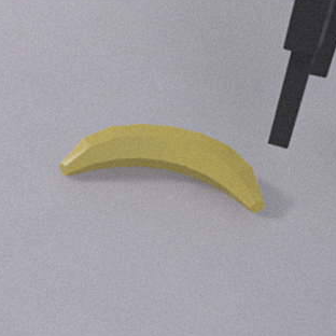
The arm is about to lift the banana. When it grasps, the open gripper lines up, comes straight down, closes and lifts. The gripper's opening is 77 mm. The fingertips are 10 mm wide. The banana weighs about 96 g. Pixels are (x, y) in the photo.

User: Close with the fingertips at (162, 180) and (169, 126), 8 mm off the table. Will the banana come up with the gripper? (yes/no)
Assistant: yes
